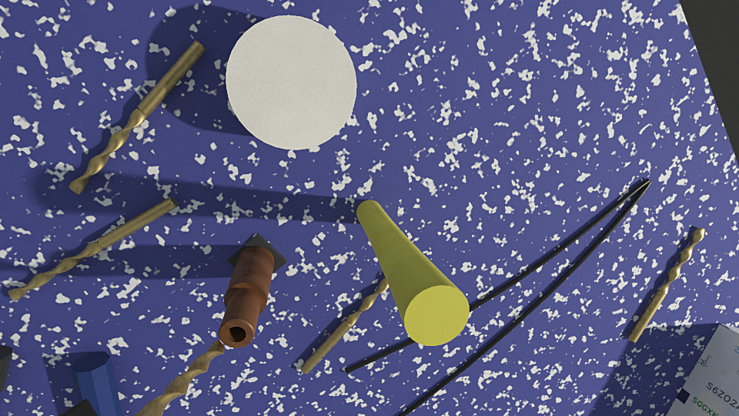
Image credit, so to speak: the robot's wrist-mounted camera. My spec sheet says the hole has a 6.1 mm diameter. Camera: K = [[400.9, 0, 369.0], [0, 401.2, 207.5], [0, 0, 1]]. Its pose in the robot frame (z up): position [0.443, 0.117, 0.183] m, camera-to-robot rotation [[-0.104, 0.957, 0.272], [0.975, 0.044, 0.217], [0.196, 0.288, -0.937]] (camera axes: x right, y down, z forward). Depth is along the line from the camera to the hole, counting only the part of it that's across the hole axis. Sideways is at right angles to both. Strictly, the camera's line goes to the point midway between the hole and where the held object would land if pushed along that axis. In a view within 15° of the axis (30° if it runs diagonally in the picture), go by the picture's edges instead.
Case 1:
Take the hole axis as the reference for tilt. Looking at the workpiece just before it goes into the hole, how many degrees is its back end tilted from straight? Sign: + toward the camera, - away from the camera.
+13°
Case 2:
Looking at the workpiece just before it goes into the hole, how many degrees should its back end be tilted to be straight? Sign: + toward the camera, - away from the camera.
-13°
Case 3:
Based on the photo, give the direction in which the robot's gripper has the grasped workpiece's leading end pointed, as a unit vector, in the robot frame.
[0.22, 0.25, -0.94]
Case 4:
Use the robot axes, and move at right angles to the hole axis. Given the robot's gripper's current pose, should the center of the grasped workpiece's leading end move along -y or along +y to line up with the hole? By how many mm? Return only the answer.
+y, 4.5 mm
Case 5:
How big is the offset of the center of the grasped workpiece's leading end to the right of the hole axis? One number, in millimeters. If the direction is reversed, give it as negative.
-3.7
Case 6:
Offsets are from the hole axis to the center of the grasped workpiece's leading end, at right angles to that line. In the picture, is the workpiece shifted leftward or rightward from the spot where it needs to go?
It's shifted leftward.
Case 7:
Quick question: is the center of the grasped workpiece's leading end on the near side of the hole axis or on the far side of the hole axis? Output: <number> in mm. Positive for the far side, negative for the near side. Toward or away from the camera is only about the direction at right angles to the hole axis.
3.8
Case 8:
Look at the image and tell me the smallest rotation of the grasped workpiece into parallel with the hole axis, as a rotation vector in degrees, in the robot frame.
[-11, 16, 2]
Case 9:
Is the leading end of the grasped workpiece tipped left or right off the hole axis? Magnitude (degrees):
right, 15 deg
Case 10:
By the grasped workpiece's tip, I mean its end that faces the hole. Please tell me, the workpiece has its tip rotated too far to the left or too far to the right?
Too far to the right.
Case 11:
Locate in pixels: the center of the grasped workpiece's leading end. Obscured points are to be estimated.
[220, 346]
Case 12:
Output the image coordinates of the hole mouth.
[236, 334]
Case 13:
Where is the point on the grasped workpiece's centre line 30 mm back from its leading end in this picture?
[169, 396]
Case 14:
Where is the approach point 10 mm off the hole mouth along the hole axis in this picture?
[230, 355]
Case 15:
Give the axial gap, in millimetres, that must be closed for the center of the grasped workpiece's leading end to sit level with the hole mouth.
2.3 mm
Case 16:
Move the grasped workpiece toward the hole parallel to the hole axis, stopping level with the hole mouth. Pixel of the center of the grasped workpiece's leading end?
[221, 341]
